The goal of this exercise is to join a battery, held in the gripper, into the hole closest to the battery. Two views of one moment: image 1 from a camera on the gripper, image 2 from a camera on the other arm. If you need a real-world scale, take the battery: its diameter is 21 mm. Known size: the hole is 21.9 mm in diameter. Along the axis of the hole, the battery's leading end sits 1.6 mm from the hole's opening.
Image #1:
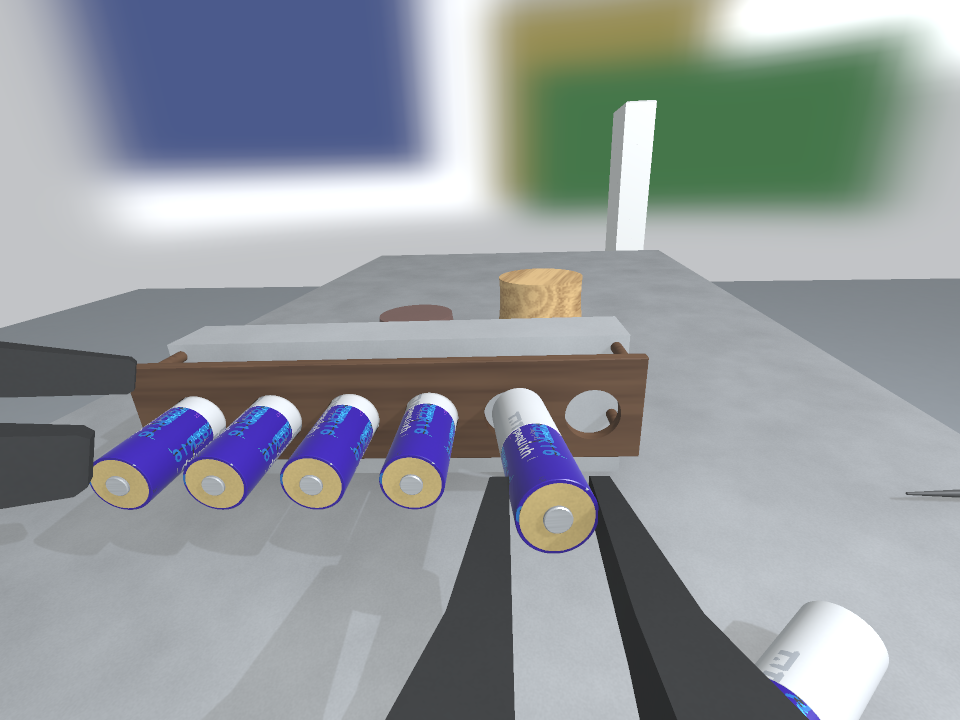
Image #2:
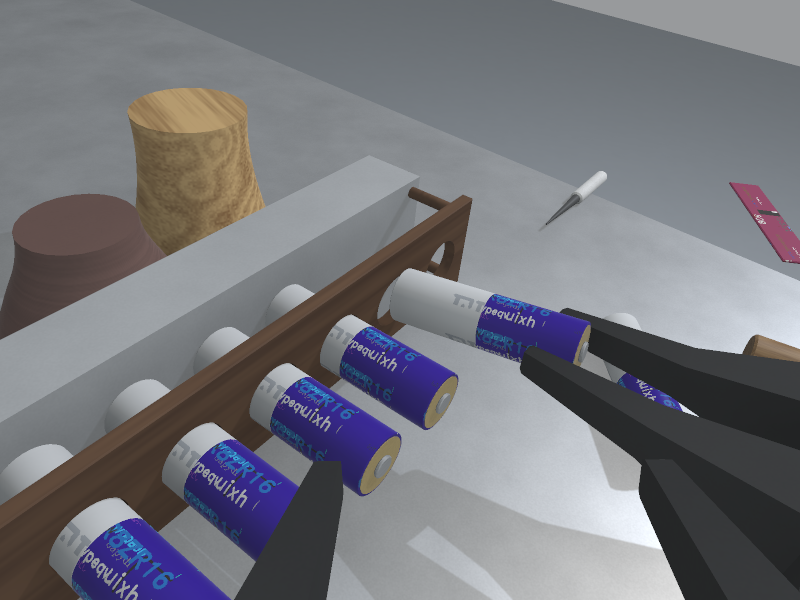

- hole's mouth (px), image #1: x=511, y=416
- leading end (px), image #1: x=518, y=413
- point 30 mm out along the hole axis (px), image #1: x=513, y=459
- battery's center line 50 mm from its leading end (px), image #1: x=542, y=477
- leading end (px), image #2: x=402, y=294
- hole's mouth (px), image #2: x=394, y=300
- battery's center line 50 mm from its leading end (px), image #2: x=525, y=333
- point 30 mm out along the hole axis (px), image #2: x=460, y=335
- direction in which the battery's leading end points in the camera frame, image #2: [-0.86, -0.28, 0.42]
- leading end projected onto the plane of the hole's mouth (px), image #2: x=399, y=292
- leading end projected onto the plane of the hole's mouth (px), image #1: x=518, y=411
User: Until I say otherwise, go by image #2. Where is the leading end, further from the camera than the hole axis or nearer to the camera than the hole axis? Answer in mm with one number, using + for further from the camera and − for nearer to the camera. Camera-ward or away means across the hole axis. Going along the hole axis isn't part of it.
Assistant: 0.5
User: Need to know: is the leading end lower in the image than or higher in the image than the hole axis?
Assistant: higher
